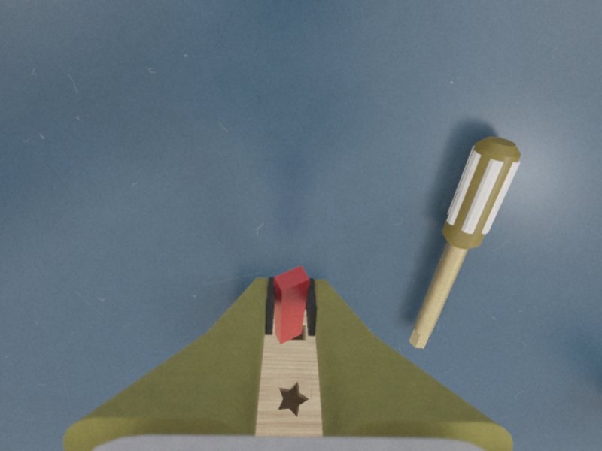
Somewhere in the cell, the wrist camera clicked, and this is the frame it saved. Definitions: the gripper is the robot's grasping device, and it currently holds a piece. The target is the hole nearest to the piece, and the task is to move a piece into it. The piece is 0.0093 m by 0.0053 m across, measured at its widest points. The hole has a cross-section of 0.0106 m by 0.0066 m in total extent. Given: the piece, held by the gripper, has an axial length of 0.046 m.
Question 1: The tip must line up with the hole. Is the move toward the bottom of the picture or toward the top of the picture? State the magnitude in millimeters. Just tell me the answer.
4.3 mm up
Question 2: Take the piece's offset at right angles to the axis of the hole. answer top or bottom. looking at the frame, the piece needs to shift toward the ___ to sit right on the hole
top
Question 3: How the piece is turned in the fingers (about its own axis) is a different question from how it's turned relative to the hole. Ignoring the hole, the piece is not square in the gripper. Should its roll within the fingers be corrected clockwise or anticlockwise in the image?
Clockwise
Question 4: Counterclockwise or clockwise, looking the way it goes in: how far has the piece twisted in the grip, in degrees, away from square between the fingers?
counterclockwise, 28 degrees
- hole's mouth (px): (293, 331)
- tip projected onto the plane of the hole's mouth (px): (287, 341)
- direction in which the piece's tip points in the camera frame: [-0.05, 0.61, 0.79]
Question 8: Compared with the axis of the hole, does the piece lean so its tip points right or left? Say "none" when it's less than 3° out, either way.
none
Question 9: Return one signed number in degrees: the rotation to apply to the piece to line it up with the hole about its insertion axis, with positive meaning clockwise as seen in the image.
28
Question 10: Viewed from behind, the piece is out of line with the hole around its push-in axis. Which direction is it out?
Counterclockwise
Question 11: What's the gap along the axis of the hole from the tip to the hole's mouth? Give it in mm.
Unclear from nearly end-on: roughly 15 to 33 mm. A look from the side would settle it.
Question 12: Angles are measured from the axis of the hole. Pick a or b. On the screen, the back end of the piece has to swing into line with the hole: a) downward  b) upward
a
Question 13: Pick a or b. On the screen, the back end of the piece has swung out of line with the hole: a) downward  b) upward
b
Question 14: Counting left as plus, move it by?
-2.9 mm
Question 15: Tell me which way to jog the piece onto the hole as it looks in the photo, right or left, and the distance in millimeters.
Right, 2.9 millimeters
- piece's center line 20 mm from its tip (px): (289, 313)
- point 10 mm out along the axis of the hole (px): (294, 327)
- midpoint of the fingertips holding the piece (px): (290, 289)
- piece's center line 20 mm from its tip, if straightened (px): (289, 322)
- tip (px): (287, 333)
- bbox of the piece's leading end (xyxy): [274, 322, 301, 344]
